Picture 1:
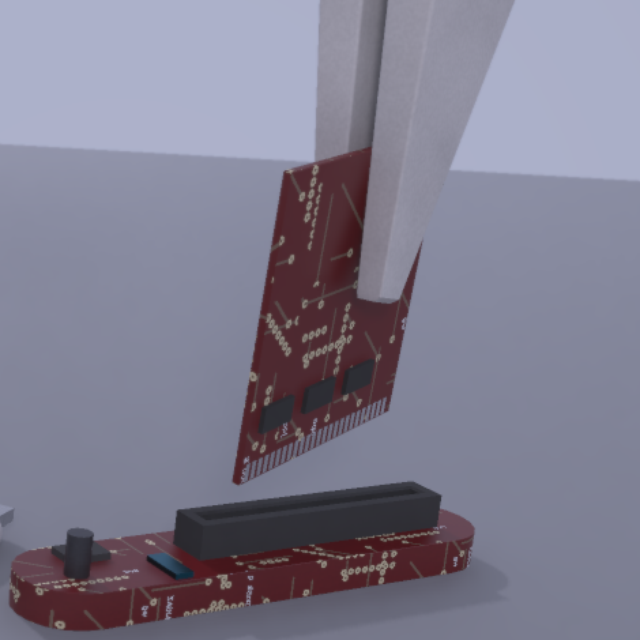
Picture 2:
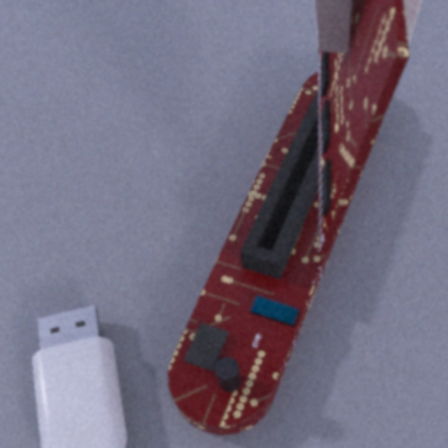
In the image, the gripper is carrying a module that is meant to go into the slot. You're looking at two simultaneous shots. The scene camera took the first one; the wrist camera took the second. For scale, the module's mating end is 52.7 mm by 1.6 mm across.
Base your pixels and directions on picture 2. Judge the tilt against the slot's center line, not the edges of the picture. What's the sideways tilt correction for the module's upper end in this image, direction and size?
Left, 7°

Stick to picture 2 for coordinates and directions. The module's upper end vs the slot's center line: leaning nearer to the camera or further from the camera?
Nearer

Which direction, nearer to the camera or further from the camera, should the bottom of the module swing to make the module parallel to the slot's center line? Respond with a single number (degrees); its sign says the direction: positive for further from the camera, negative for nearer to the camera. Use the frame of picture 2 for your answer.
-6

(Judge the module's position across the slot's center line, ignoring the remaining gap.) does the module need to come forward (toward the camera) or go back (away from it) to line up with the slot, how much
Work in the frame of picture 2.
back, 7.8 mm

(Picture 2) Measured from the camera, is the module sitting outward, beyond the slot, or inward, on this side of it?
Inward

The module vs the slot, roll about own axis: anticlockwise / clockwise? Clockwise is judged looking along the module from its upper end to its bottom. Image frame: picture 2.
Anticlockwise

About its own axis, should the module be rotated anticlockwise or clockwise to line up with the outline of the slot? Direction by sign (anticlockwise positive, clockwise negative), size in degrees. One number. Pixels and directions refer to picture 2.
-19

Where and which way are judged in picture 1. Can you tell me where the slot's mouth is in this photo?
(313,502)

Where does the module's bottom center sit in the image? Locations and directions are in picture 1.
(314,445)

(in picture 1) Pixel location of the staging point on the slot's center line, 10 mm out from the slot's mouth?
(320,454)

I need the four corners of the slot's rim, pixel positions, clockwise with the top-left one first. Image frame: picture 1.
(197,513), (411,486), (422,492), (207,519)

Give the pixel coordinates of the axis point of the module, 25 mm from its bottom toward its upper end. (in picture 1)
(336,327)

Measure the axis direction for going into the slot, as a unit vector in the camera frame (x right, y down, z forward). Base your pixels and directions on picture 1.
[-0.10, 0.97, 0.23]

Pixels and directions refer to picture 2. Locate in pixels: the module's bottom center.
(322,143)

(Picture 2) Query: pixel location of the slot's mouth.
(305,155)

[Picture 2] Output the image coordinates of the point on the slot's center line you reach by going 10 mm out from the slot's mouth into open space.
(306,128)

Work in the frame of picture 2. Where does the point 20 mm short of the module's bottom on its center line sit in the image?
(339,86)

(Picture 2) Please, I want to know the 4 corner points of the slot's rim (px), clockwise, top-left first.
(334,79), (347,82), (271,249), (257,245)

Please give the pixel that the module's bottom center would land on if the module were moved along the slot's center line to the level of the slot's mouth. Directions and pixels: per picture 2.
(319,182)

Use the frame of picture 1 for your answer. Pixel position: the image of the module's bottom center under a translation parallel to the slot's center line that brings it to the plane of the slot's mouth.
(305,514)
